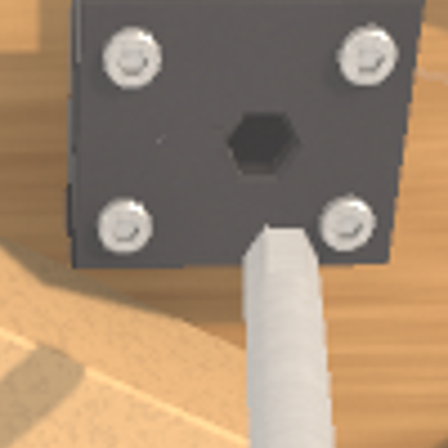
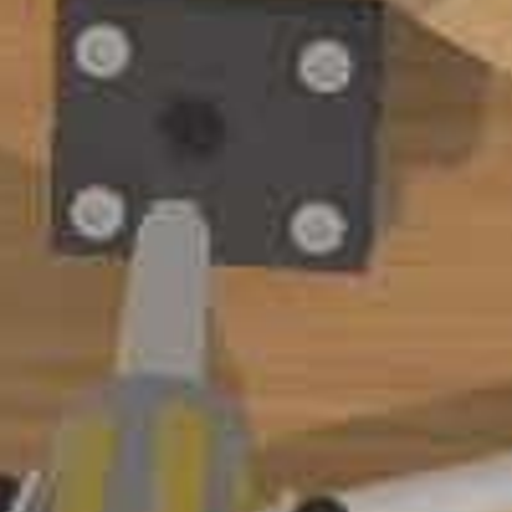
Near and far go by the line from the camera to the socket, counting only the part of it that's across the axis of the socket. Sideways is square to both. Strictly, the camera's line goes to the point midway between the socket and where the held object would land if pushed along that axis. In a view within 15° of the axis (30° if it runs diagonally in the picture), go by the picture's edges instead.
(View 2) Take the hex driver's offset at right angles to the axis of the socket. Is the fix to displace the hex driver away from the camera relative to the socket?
No
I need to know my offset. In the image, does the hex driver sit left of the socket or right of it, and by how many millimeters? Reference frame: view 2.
Right of it, 3.1 mm
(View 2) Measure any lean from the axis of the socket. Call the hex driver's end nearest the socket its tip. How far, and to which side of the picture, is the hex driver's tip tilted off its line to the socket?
6° to the left
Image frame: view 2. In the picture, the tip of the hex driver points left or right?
left
